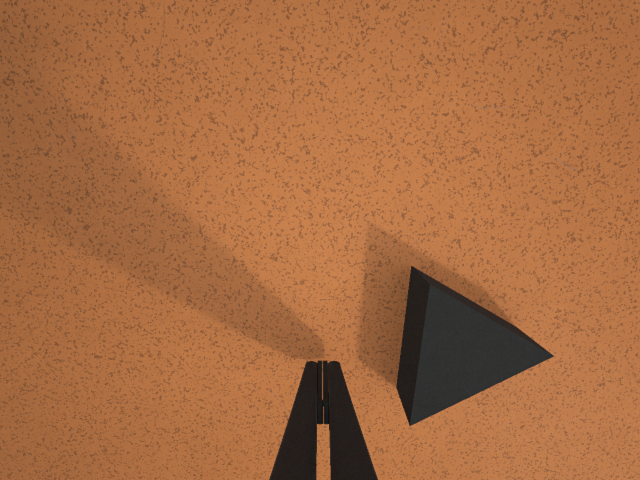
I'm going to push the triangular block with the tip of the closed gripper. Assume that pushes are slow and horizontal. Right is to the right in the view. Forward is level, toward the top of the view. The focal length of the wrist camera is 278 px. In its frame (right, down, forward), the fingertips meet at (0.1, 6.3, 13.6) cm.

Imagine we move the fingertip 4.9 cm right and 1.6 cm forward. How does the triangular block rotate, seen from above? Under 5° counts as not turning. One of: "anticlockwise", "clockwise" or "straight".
straight

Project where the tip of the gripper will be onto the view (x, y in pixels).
(425, 340)

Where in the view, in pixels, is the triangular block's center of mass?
(451, 342)

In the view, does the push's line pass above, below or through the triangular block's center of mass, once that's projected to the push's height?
Through it

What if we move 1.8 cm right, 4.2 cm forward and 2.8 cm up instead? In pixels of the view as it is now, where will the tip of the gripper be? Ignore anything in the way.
(372, 321)

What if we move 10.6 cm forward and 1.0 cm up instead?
(323, 138)

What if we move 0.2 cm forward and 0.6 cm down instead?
(322, 357)
